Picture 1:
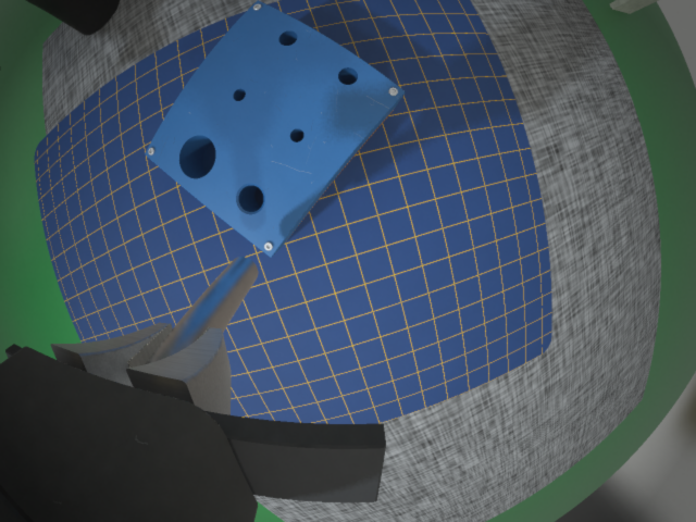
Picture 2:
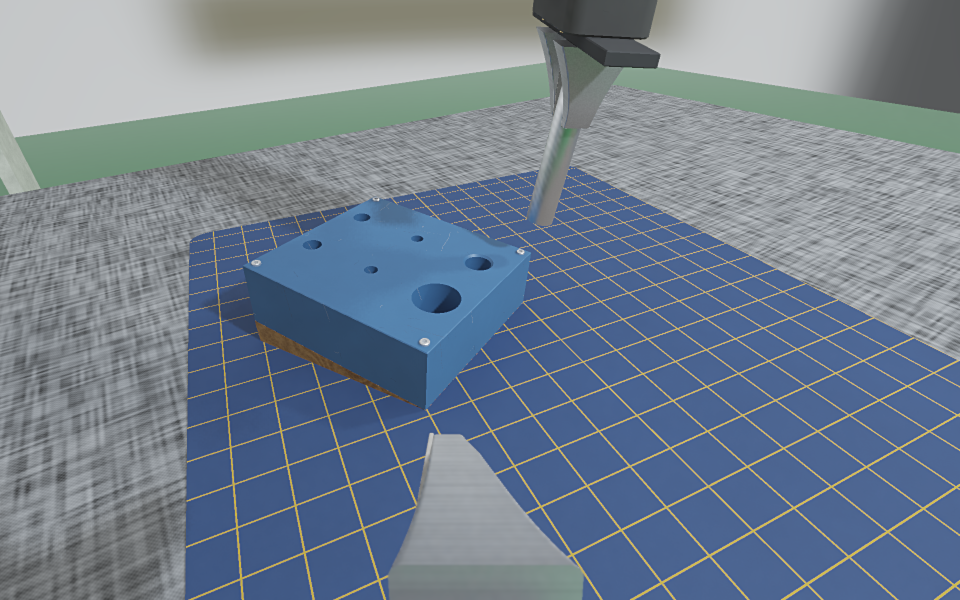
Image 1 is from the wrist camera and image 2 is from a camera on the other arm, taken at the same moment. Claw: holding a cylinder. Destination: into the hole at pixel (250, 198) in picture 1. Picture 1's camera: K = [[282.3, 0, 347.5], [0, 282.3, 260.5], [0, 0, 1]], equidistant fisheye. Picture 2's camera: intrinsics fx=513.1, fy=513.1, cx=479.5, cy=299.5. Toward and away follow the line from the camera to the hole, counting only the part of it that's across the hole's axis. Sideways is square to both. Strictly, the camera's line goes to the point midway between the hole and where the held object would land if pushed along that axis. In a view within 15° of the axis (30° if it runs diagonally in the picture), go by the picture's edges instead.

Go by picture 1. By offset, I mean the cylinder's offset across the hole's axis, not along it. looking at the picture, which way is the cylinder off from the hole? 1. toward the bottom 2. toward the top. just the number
1
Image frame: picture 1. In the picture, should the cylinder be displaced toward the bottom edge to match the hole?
No
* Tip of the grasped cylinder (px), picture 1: [243, 270]
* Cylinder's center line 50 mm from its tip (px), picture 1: [205, 322]
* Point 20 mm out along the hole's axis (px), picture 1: [238, 201]
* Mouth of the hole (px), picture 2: [478, 262]
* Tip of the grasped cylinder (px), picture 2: [539, 219]
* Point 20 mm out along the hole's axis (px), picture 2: [480, 234]
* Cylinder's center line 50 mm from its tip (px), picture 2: [561, 141]
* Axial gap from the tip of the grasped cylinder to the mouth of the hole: 28.8 mm
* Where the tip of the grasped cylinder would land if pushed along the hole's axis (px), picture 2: [532, 258]
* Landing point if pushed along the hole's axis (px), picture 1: [259, 256]
